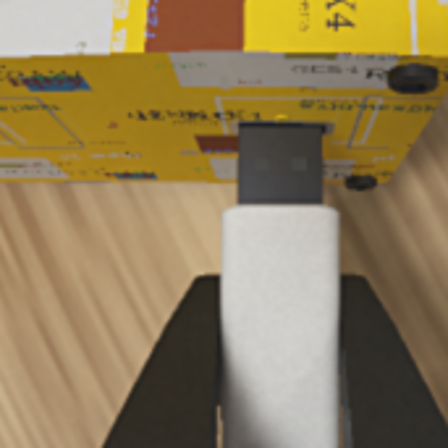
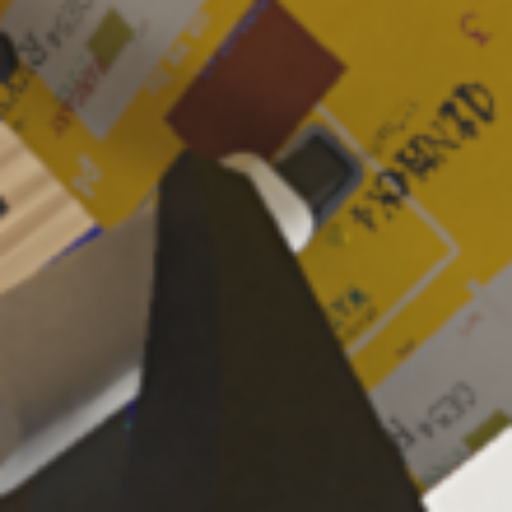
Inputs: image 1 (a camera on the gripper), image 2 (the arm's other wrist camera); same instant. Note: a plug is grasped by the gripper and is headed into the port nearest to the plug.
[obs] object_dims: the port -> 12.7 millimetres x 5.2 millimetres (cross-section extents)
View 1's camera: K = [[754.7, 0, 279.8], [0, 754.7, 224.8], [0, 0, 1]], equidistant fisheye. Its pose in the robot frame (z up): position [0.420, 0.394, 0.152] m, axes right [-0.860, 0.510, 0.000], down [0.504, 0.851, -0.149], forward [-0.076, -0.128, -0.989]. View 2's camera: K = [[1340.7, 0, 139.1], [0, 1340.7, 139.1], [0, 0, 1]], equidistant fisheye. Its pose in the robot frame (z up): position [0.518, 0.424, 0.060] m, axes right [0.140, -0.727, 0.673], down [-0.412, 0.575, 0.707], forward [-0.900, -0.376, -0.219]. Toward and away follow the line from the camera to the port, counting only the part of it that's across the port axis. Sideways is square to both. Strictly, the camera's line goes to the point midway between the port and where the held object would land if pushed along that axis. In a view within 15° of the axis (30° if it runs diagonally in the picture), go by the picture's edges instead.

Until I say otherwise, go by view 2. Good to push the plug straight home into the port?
Yes. It's lined up and straight, so guide it straight in.
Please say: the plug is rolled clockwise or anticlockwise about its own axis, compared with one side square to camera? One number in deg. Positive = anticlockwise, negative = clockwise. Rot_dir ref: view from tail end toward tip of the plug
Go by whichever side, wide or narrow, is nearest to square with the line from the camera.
11
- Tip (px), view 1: [280, 129]
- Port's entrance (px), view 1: [282, 128]
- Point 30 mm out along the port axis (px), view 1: [279, 337]
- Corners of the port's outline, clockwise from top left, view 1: [237, 122], [327, 123], [325, 133], [239, 132]
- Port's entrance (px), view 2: [297, 194]
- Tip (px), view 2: [297, 194]
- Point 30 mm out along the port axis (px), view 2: [119, 316]
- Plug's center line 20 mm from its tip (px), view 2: [186, 271]
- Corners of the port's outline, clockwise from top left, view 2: [316, 131], [355, 171], [278, 255], [241, 216]
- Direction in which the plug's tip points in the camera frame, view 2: [0.55, -0.29, 0.78]
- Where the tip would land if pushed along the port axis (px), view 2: [298, 193]
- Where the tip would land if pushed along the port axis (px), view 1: [280, 128]
